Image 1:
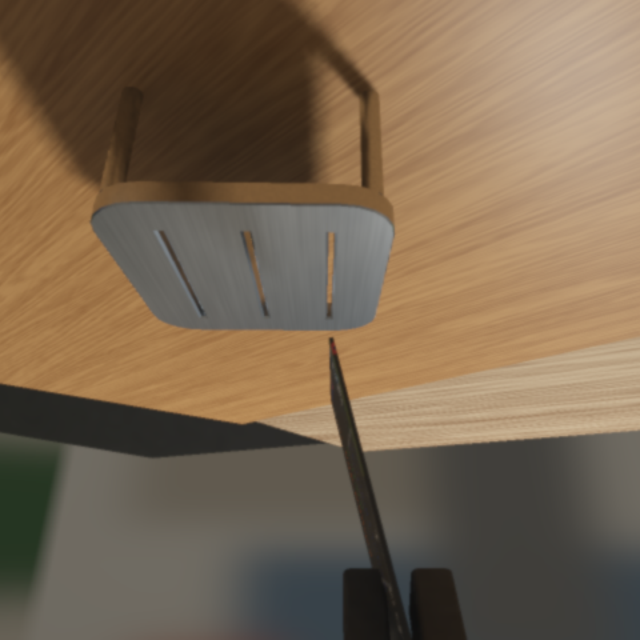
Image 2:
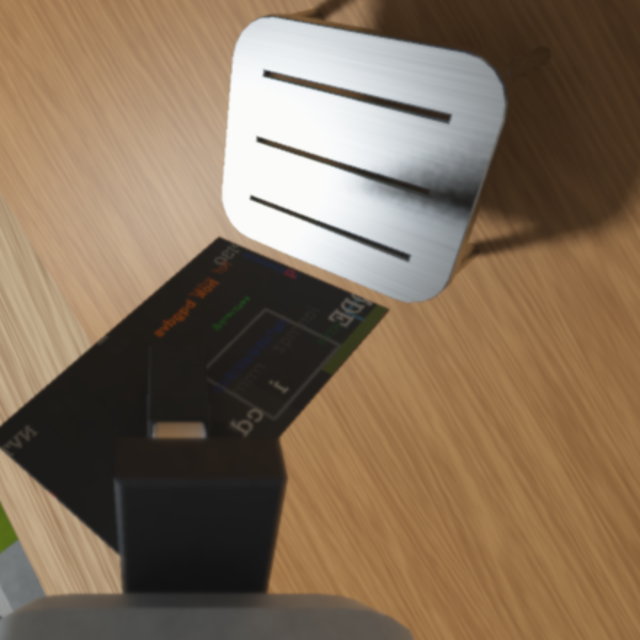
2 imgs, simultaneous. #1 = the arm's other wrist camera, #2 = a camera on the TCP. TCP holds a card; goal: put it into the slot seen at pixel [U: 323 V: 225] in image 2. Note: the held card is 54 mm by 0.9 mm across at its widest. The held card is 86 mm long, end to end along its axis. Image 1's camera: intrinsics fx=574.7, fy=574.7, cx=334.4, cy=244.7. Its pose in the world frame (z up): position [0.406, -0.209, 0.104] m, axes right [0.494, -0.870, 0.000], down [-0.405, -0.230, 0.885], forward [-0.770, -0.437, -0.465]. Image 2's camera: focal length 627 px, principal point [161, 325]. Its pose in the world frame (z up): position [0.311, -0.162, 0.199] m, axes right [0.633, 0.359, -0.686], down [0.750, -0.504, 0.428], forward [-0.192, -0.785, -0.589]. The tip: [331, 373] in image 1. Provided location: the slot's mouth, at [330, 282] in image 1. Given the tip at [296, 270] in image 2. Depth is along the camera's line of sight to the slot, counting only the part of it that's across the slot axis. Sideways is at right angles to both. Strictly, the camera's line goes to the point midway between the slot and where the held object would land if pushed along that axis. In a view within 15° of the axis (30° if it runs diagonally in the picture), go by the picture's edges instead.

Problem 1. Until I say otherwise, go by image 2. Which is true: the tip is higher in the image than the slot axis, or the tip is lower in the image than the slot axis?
Lower
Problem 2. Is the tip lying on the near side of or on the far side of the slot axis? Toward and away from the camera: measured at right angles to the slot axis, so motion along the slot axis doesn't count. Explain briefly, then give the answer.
Image 2: tip at [296, 270], slot at [323, 225]
Image 1: tip at [331, 373], slot at [330, 282]
Let g be the gap along the axis, d the offset away from image 2's camera, and s the offset downward in image 2
s ≈ 6.6 mm
In image 2 it looks 11.8 mm out along the axis: 0.6 g + 0.8 d - 0.02 s = 11.8
In image 1 it looks 21.1 mm out along the axis: 0.91 g + 0.27 d - 0.31 s = 21.1
Solving: g = 27.0 mm, d = -5.4 mm
Answer: Near side
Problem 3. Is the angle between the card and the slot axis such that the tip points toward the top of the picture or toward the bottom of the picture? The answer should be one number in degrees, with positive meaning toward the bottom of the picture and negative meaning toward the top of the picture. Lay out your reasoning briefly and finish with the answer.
Tip at [296, 270]
50 mm back along its center line: [173, 391]
If it were straight, that would be at [171, 354]
The difference has a component of 34.1 px toward the bottom of the picture
At about 4.38 px/mm, that's 34.1 / 4.38 = 7.8 mm
Its rear end leans asin(7.8 / 50) = 9° that way, so its tip points toward the top of the picture
Answer: -9
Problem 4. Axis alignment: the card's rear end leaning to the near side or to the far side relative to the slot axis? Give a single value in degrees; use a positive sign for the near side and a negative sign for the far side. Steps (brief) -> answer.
Tip at [296, 270]
50 mm back along its center line: [173, 391]
If it were straight, that would be at [171, 354]
The difference has a component of 23.5 px to the far side
At about 2.49 px/mm, that's 23.5 / 2.49 = 9.4 mm
Its rear end leans asin(9.4 / 50) = 11° that way, so its tip points to the near side
Answer: -11
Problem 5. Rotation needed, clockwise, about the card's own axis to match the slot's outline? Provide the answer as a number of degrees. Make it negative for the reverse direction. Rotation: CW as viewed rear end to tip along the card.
+1
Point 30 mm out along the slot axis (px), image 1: [329, 395]
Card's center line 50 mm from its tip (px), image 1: [393, 620]
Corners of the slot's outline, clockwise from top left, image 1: [328, 235], [334, 235], [331, 317], [326, 317]
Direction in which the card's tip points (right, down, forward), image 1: [-0.24, -0.86, 0.44]
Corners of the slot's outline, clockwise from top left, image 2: [253, 196], [405, 254], [404, 258], [252, 200]
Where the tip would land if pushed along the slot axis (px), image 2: [348, 235]
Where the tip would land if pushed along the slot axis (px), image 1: [331, 269]
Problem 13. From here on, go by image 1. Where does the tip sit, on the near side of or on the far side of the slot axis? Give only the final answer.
Near side
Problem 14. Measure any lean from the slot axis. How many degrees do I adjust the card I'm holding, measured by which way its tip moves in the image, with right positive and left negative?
14°
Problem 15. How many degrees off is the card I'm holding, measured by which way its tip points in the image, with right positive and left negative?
-14°
